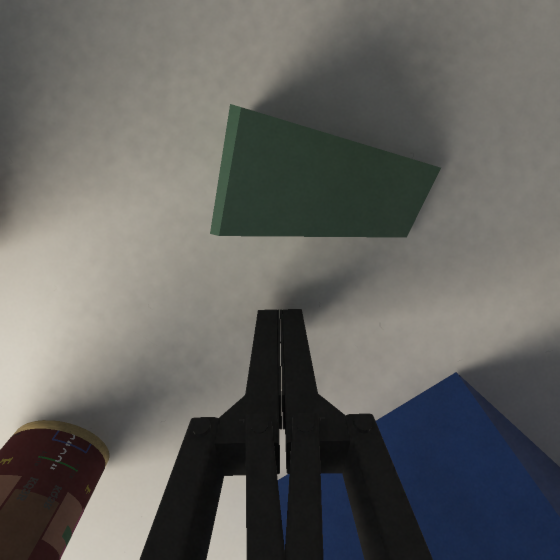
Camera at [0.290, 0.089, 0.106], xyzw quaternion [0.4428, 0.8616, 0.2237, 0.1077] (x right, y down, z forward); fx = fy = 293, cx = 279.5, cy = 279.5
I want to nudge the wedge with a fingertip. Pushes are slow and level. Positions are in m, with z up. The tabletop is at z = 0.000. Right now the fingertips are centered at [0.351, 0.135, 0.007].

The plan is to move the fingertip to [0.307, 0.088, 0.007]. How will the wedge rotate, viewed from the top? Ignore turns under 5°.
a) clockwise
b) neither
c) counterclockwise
a

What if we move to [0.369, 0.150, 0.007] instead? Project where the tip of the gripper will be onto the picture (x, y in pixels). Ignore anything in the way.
[284, 368]

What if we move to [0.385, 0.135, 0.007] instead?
[237, 374]

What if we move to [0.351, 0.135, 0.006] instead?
[280, 325]

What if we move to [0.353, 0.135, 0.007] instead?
[277, 329]
